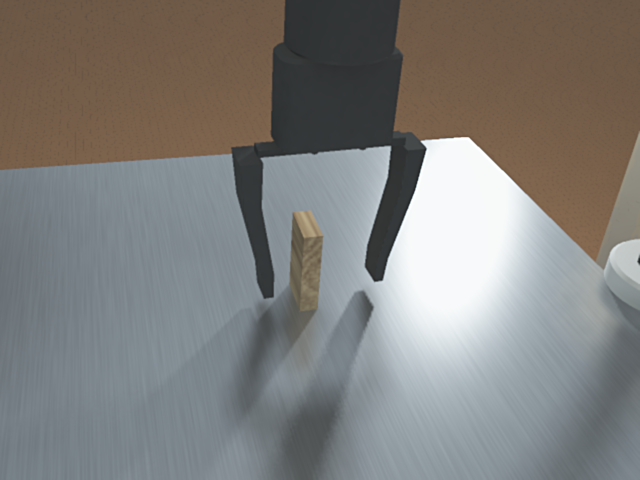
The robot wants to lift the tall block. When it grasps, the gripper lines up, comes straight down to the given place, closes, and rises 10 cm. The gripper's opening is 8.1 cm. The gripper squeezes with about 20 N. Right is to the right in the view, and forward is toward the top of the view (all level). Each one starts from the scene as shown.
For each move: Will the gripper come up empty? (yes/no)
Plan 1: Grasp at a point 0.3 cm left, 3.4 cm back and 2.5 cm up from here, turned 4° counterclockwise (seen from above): yes
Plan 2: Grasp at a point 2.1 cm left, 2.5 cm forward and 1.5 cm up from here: yes
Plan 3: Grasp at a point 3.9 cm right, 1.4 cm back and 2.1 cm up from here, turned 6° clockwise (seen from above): yes
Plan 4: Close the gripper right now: no
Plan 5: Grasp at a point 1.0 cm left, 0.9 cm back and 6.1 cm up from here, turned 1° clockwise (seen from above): yes
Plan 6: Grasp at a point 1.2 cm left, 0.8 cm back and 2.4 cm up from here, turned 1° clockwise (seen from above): no
